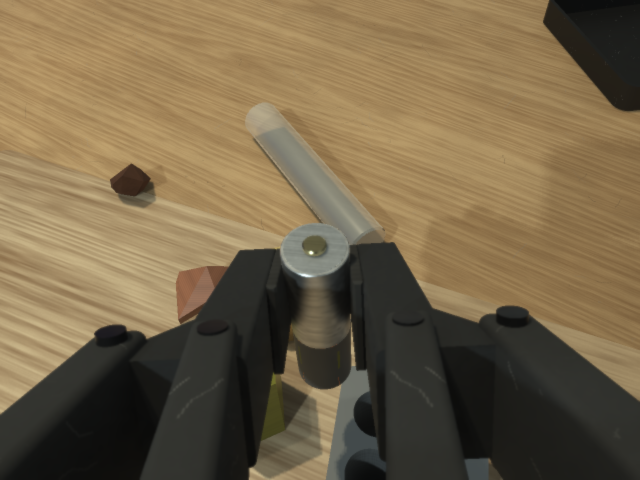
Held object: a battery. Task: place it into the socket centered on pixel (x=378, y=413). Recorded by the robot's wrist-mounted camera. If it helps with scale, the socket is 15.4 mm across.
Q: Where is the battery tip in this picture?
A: [324, 365]
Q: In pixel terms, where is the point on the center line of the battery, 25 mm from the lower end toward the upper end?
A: [320, 314]
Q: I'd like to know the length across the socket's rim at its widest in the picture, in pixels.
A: 50
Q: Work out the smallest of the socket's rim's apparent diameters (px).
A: 47
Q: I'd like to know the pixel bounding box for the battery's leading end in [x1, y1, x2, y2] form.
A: [298, 342, 351, 390]
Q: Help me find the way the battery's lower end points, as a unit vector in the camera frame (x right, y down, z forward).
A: [0.05, 0.65, 0.76]
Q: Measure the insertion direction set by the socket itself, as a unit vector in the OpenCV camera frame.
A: [0.03, 0.63, 0.77]
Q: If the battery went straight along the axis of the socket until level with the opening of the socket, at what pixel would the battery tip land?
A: [327, 412]
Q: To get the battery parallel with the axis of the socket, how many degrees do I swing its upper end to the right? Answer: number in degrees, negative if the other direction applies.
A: +1
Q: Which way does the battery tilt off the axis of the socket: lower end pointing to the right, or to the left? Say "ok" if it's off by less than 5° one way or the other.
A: ok
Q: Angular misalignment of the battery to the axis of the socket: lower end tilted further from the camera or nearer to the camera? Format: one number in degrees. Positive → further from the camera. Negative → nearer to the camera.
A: -1
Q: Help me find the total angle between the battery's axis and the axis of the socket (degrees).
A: 2
